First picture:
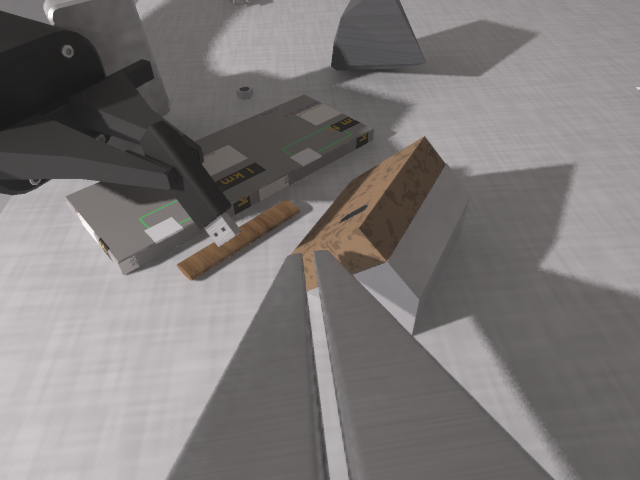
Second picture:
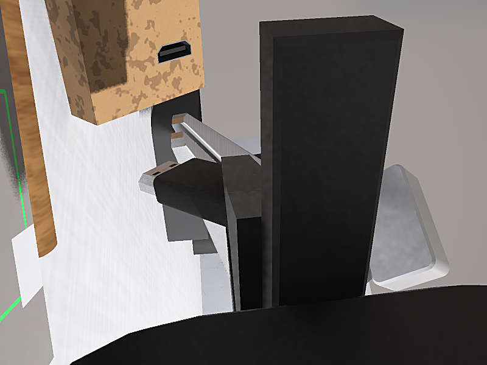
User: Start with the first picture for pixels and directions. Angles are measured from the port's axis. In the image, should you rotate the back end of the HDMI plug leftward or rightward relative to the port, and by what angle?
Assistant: Leftward, 6°
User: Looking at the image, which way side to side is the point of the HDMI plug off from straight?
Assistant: Left
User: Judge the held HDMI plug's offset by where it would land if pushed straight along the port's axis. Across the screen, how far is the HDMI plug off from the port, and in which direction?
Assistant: 39.2 mm to the left
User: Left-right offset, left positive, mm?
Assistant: 39.2 mm
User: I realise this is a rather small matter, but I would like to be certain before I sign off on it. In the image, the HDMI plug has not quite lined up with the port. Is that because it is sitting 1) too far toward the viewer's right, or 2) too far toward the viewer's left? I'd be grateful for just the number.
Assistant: 2
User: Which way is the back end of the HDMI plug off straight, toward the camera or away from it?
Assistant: Away from the camera, by 5°.
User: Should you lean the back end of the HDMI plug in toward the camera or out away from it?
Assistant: toward
